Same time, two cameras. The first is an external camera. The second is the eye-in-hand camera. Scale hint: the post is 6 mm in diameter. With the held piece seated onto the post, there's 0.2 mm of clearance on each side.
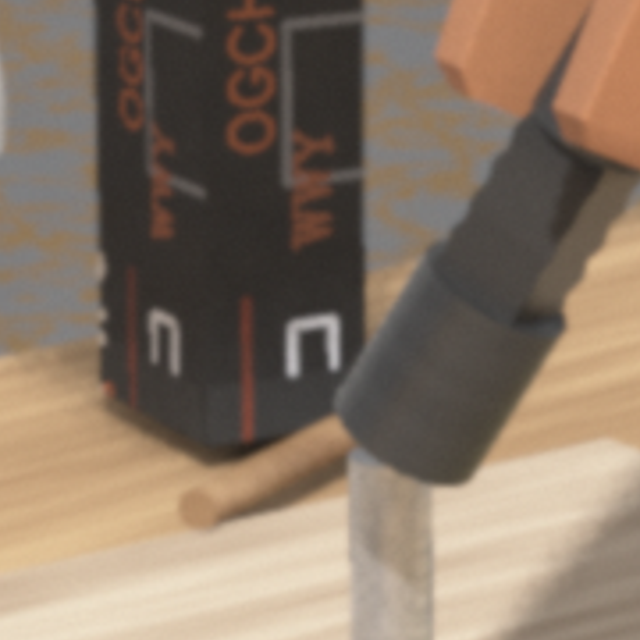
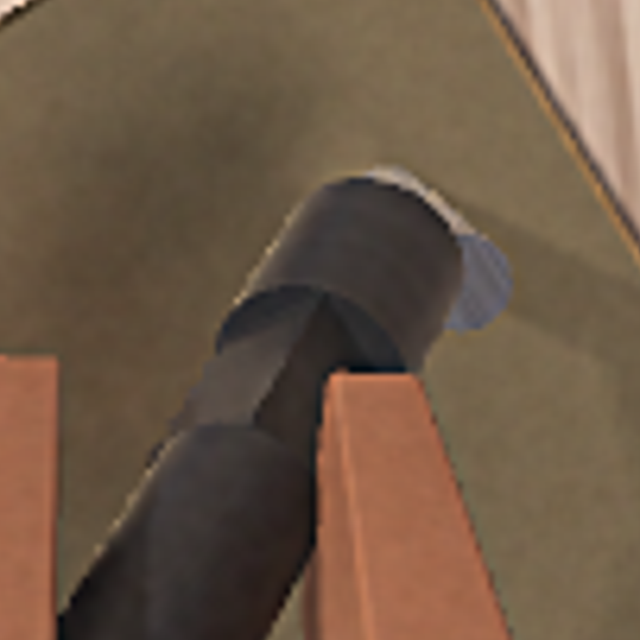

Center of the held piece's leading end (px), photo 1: [403, 440]
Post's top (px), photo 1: [390, 455]
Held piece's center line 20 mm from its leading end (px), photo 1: [542, 215]
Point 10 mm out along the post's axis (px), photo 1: [390, 322]
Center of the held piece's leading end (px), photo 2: [374, 258]
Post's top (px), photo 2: [462, 283]
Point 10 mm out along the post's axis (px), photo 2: [488, 309]
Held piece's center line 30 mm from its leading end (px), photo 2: [219, 531]
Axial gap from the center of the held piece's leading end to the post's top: 3 mm
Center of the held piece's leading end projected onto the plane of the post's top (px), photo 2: [368, 251]
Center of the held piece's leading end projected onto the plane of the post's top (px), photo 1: [403, 479]
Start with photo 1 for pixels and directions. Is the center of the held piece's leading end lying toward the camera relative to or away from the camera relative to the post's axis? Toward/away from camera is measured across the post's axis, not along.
Toward
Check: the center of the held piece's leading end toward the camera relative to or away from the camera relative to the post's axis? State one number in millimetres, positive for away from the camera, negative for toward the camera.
-6
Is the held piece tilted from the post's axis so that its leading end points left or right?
Left
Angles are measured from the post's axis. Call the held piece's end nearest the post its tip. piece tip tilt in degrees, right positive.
-28.9
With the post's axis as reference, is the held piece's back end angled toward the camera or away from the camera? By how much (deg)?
Toward, 10.7°
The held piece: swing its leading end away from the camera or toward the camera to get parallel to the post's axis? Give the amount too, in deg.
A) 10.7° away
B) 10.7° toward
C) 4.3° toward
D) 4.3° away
B
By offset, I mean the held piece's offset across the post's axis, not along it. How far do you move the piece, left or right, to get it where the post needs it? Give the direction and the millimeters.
1 mm left
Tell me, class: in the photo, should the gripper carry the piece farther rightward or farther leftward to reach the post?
It should carry it farther leftward.
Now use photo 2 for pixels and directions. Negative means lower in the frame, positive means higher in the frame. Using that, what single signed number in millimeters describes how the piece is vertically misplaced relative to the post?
+2 mm
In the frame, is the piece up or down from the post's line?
It's up from the line in the frame.
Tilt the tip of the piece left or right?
Left
